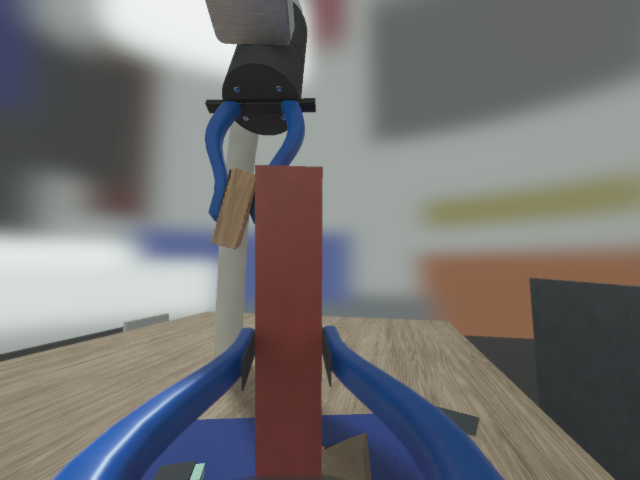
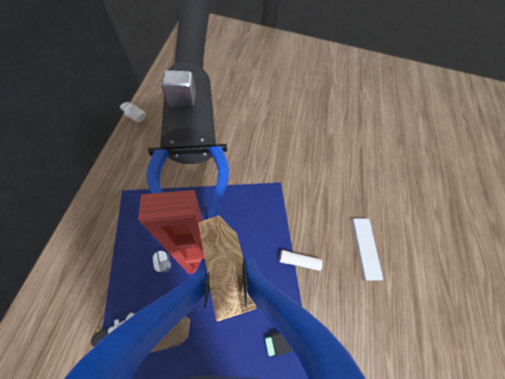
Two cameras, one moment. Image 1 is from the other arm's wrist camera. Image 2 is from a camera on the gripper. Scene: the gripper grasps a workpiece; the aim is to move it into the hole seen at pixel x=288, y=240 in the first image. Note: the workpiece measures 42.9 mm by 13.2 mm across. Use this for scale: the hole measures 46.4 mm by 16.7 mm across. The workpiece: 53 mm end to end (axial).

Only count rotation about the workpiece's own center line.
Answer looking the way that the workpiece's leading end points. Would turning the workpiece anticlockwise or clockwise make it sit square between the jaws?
clockwise
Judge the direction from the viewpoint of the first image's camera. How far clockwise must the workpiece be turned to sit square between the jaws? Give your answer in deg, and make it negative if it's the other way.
-16
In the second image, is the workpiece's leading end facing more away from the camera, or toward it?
away
